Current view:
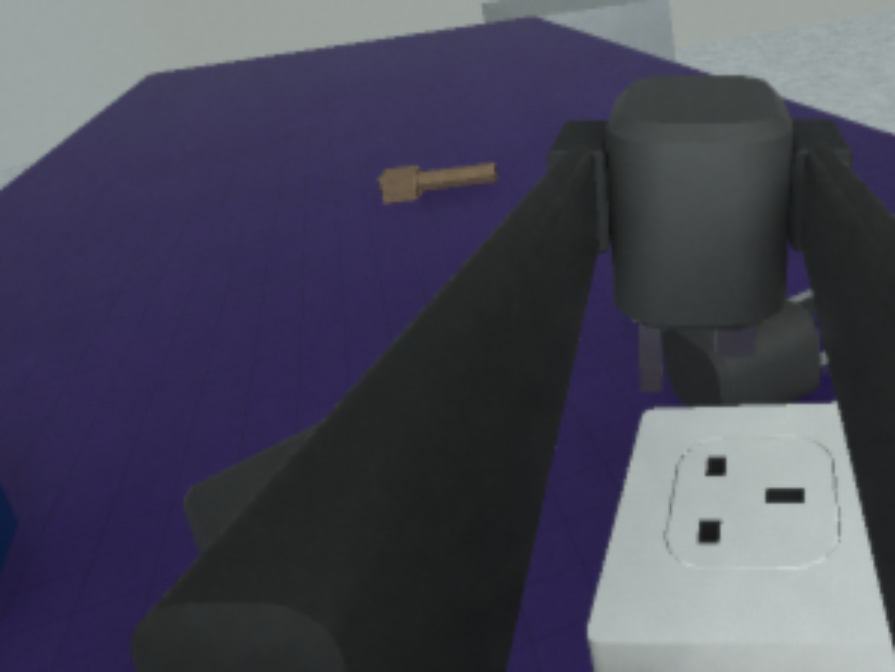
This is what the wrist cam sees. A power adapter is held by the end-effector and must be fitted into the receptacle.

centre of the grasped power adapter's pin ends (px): (699, 353)
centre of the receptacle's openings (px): (753, 496)
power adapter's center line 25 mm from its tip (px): (699, 245)
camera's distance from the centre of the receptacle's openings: 20.6 cm
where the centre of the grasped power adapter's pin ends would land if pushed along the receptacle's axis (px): (719, 522)
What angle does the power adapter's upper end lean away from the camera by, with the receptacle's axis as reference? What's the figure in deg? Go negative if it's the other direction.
-2
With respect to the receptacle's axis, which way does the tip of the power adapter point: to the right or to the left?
left
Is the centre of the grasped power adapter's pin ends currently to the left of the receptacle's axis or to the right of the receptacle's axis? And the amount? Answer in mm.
8.4 mm left
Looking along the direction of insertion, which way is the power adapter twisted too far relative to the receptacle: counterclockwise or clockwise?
counterclockwise
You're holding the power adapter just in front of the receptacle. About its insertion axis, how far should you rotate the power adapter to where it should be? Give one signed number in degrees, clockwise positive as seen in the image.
+5°
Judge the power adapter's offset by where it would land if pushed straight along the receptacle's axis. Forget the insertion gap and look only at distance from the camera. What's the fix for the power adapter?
Move it away from the camera.
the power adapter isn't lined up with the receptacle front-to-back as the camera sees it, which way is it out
forward, toward the camera
